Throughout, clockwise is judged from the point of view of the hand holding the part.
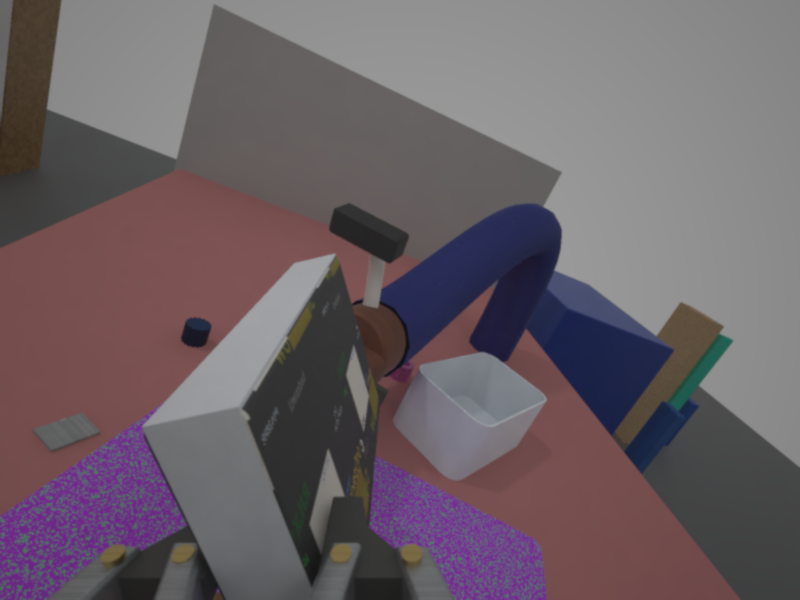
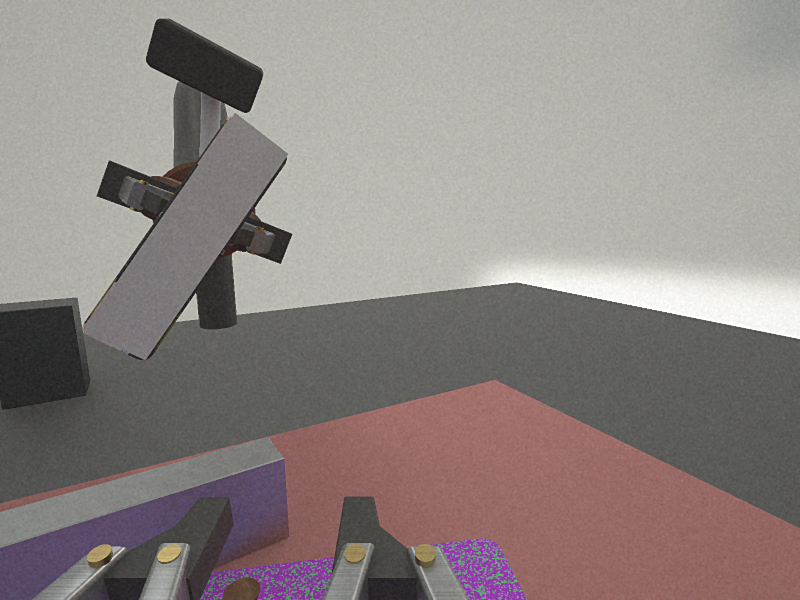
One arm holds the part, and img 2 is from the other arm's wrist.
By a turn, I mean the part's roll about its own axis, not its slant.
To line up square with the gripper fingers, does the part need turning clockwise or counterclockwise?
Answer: clockwise

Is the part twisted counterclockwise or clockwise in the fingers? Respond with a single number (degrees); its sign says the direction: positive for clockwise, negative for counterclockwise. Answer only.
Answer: -13

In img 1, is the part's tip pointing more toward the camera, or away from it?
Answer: away
